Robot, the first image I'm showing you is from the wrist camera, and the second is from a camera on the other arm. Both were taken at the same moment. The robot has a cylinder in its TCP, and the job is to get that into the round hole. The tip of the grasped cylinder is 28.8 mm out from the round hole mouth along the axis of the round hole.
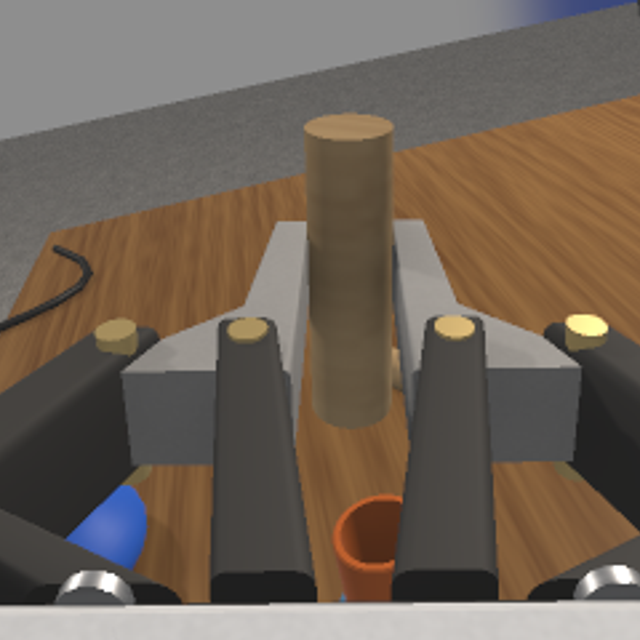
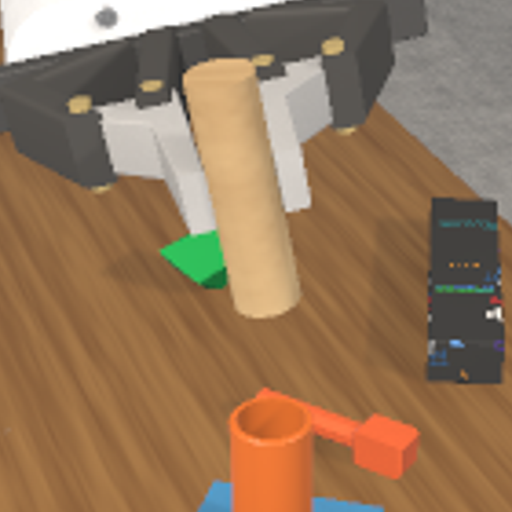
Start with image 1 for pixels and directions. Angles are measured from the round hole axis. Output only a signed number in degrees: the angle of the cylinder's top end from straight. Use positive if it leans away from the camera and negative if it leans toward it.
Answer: -2

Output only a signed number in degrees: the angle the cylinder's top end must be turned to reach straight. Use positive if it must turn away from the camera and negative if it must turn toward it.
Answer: 2

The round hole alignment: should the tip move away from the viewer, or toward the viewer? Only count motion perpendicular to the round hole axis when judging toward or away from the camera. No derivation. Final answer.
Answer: Away

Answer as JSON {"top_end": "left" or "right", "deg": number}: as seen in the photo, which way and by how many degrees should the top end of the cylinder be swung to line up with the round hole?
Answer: {"top_end": "left", "deg": 9}
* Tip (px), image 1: (351, 402)
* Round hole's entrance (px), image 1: (379, 530)
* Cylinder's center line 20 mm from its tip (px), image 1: (350, 298)
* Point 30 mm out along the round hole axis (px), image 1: (350, 392)
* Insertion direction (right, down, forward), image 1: [0.18, 0.94, 0.29]
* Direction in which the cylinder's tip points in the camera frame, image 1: [0.01, 0.95, 0.30]
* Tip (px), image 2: (267, 298)
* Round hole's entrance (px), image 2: (271, 418)
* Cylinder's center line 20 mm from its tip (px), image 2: (249, 212)
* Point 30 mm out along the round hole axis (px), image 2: (268, 296)
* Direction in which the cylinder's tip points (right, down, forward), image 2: [0.13, 0.81, 0.57]
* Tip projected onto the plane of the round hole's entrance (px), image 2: (270, 416)
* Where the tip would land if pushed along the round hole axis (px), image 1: (379, 534)
